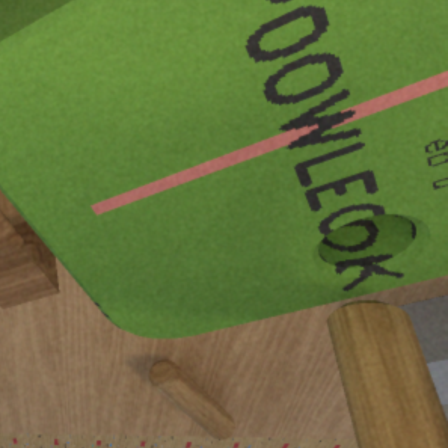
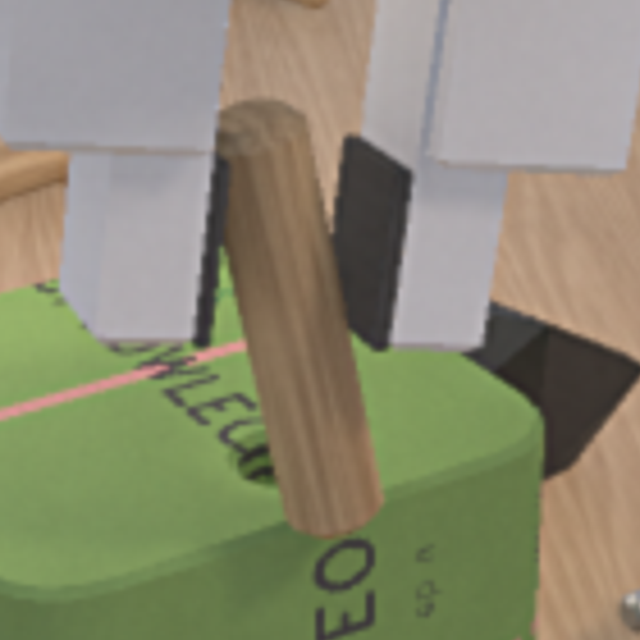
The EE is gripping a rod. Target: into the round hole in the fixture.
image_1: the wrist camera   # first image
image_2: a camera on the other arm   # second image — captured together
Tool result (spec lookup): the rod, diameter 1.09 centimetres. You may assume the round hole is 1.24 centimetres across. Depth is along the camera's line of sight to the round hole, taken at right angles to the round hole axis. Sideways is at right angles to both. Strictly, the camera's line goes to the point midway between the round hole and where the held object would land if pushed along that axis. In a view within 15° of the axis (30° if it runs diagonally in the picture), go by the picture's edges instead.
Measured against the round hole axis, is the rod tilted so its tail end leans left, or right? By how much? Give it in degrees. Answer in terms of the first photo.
left, 9.4°

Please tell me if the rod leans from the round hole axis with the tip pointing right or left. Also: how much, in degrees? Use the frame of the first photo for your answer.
right, 9.4°

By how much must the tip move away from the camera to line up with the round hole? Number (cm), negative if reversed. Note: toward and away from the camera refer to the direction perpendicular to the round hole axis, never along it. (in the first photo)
-1.56

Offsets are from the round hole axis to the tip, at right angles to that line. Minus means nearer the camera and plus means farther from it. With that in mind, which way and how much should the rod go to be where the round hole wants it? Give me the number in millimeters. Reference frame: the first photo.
-15.6 mm

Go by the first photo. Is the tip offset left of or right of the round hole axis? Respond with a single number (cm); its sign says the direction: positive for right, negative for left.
-0.50

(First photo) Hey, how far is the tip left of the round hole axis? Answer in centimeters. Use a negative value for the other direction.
0.50
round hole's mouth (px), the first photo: x=369, y=247
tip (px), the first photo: x=364, y=312
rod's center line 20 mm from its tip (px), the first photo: x=400, y=430
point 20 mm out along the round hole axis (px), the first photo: x=445, y=368
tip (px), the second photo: x=336, y=518
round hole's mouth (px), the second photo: x=290, y=456
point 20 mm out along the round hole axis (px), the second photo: x=285, y=298
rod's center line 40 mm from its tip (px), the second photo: x=265, y=191
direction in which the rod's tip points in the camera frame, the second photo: [0.21, 0.81, 0.54]
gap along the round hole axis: 0.08 cm
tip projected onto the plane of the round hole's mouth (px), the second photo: x=336, y=524
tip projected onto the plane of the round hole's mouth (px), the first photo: x=362, y=308

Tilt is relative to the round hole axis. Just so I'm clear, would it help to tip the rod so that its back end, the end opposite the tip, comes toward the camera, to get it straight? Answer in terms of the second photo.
No
